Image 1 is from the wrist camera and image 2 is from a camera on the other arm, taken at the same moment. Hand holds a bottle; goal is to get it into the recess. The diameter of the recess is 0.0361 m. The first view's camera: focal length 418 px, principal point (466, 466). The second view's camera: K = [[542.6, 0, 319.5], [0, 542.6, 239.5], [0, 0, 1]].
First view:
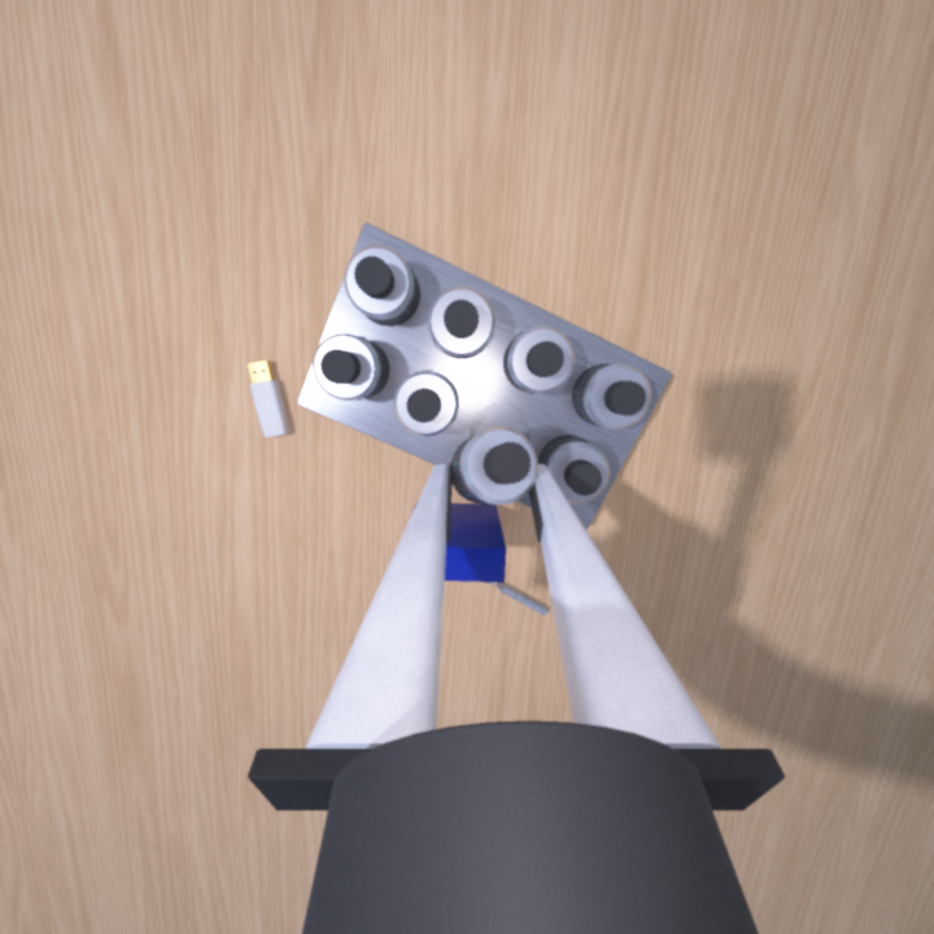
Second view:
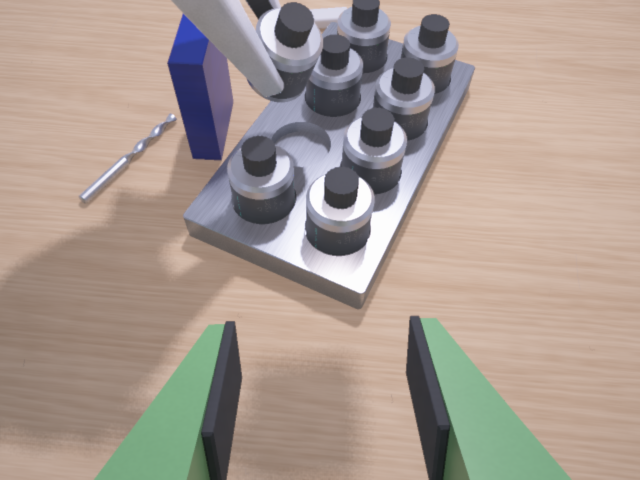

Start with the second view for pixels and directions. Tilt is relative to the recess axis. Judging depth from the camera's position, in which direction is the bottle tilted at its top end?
Toward the camera's position

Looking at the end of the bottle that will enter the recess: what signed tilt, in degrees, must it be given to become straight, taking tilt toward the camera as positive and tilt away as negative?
15°

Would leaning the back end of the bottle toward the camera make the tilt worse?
Yes

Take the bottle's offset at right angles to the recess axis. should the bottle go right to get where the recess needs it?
yes

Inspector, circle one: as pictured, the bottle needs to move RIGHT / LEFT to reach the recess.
Right

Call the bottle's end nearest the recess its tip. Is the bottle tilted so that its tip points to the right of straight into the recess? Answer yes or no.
no

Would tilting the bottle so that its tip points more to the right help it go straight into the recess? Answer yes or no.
yes

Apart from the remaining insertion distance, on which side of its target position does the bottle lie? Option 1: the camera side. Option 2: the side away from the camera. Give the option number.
2
